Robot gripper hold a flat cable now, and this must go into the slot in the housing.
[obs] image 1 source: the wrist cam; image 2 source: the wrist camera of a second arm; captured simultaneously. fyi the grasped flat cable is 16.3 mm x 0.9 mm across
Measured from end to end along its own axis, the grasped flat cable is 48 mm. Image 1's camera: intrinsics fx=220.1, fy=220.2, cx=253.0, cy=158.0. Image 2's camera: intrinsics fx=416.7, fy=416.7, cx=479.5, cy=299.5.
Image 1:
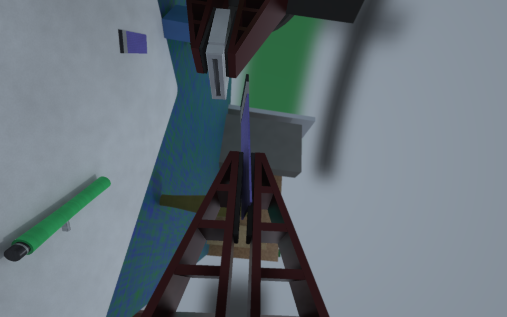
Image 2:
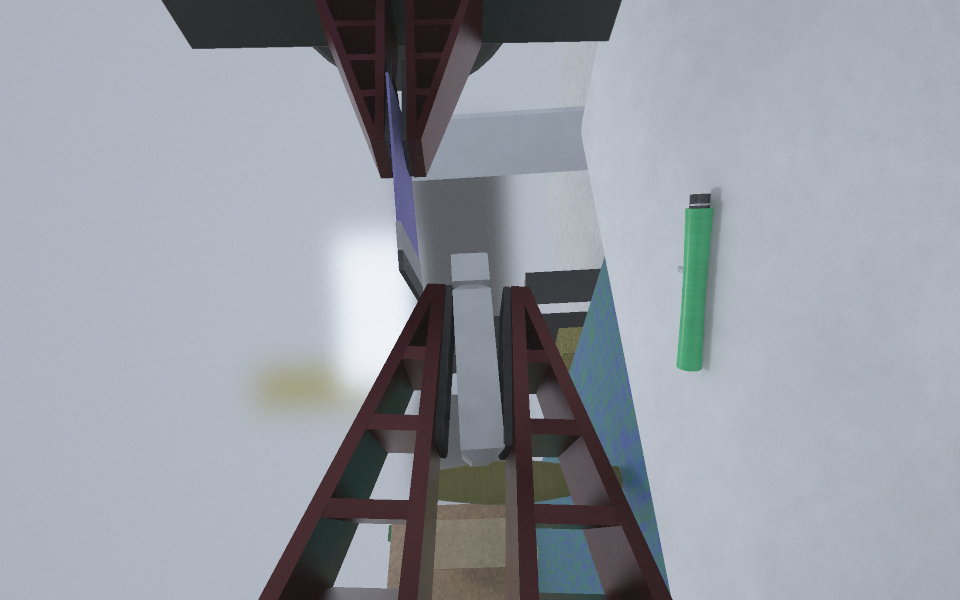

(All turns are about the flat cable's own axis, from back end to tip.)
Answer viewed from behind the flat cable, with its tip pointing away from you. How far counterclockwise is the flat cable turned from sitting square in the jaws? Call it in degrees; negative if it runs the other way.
-7

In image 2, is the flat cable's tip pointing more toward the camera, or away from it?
Toward

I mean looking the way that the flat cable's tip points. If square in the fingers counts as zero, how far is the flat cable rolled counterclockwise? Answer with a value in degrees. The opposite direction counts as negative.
-7
